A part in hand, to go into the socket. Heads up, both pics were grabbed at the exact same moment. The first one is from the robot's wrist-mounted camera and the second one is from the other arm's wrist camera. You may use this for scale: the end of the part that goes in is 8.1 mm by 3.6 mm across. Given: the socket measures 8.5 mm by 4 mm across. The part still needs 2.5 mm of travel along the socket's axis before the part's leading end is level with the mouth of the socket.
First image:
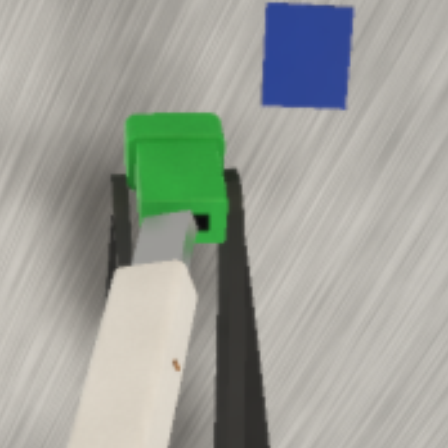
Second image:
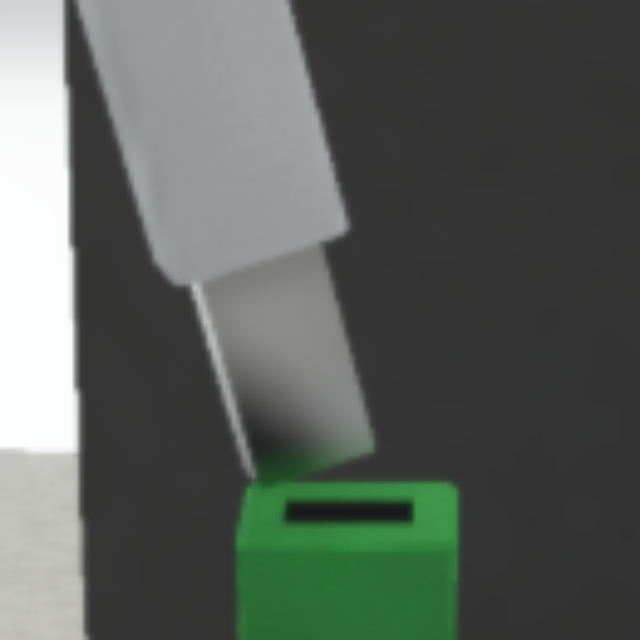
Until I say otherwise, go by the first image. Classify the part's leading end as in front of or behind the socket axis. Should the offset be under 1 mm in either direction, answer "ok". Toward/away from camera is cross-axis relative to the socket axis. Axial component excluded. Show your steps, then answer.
The first image: tip at [170, 221], socket at [184, 223]
The second image: tip at [311, 462], socket at [348, 511]
Let g be the gap along the axis, d the offset away from the first image's camera, and s the offset to the right in the first image
s ≈ -2.2 mm
In the first image it looks -0.5 mm out along the axis: 0.64 g + 0.77 d + 0.01 s = -0.5
In the second image it looks 3.3 mm out along the axis: 0.9 g - 0.43 d + 0.04 s = 3.3
Solving: g = 2.5 mm, d = -2.7 mm
=> in front
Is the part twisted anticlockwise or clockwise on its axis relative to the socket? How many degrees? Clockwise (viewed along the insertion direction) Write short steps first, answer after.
Across its tip, its midline runs from [148, 224] to [193, 218]
Matched to the socket, that would run from [147, 218] to [194, 224]
So it's rolled about 20° anticlockwise
=> 20° anticlockwise
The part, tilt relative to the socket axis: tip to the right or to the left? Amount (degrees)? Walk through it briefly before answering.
Tip at [170, 221]
30 mm back along its center line: [140, 351]
If it were straight, that would be at [186, 353]
The difference has a component of 45.3 px to the left
At about 6.93 px/mm, that's 45.3 / 6.93 = 6.5 mm
Its tail end leans asin(6.5 / 30) = 13° that way, so its tip points to the right
=> 13° right
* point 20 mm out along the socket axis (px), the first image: [195, 305]
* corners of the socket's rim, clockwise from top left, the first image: [159, 214], [210, 213], [209, 232], [158, 232]
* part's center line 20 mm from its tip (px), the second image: [232, 180]
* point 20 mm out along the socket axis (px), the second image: [341, 220]
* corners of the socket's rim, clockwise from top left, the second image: [286, 498], [413, 498], [412, 525], [281, 524]
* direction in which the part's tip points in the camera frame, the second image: [0.25, 0.83, 0.50]
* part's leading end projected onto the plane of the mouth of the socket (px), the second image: [312, 495]
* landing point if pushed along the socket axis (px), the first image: [169, 212]
